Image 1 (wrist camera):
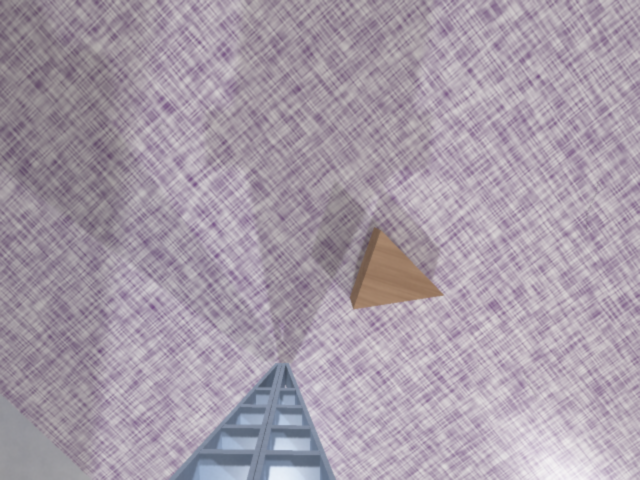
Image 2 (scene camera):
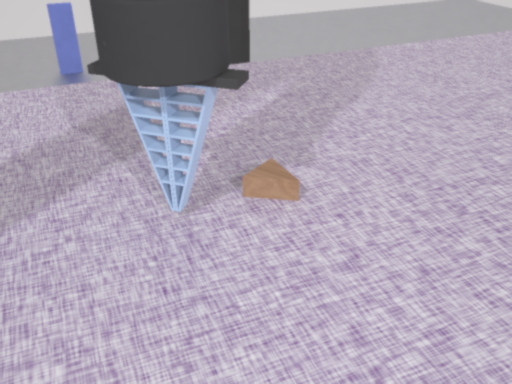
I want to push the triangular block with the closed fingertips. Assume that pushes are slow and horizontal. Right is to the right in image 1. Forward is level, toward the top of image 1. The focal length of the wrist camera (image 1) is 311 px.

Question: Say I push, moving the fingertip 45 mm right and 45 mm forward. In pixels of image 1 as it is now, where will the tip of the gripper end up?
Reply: [374, 286]

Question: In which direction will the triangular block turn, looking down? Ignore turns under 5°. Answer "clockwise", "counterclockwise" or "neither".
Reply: clockwise
